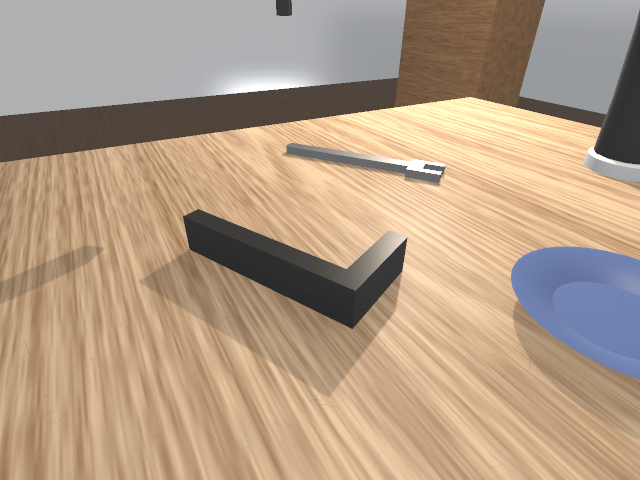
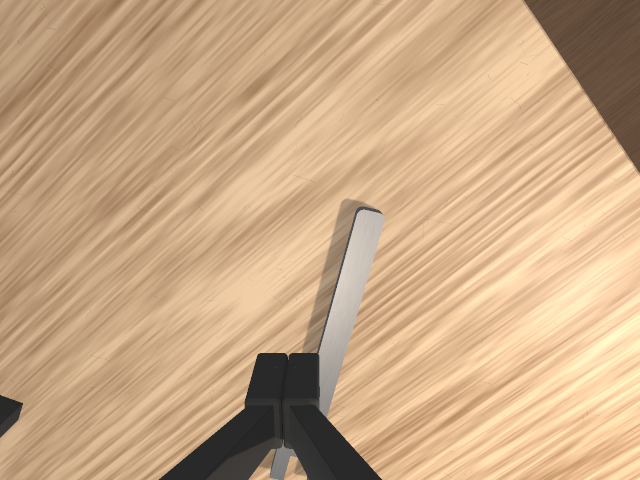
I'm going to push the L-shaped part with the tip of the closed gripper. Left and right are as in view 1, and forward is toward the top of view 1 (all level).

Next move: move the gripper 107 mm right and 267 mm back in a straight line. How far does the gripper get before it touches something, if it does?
All the way
